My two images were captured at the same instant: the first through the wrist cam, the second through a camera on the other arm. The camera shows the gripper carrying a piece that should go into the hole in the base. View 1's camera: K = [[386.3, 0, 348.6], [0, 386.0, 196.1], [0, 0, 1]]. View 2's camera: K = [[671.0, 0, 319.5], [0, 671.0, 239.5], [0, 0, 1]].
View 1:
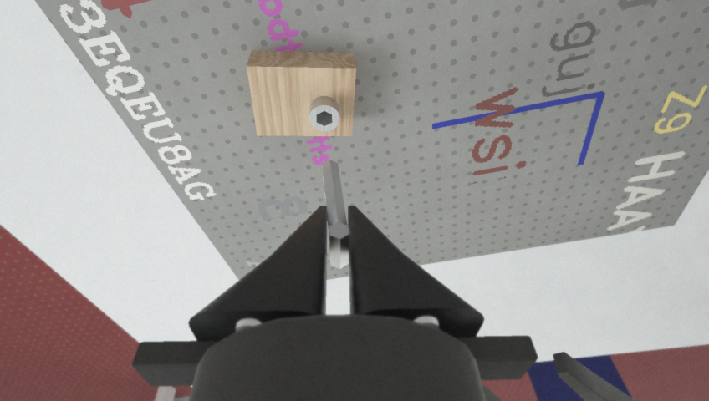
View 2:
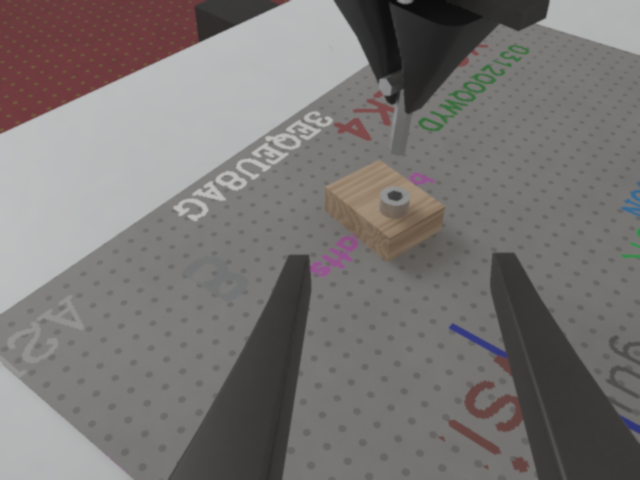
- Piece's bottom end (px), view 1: (329, 166)
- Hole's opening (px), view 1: (324, 118)
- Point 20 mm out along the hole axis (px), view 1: (324, 149)
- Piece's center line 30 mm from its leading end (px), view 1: (337, 228)
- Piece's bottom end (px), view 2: (396, 151)
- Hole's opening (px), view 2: (395, 195)
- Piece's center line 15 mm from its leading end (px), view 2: (402, 119)
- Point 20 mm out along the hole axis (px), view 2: (399, 156)
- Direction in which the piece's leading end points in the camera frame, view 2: [-0.05, 0.69, 0.72]
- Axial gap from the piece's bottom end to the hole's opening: 25 mm
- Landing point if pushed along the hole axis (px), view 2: (391, 201)
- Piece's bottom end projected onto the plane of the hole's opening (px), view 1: (328, 126)
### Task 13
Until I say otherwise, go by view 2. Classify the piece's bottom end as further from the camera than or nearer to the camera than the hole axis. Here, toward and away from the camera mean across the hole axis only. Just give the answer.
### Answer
Nearer
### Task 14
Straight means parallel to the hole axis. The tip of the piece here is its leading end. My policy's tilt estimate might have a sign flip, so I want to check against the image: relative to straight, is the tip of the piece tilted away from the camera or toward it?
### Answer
The tip is tilted away from the camera.
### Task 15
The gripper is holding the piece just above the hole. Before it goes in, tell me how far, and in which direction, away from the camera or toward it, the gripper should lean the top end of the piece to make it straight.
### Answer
2.6 degrees, away from the camera
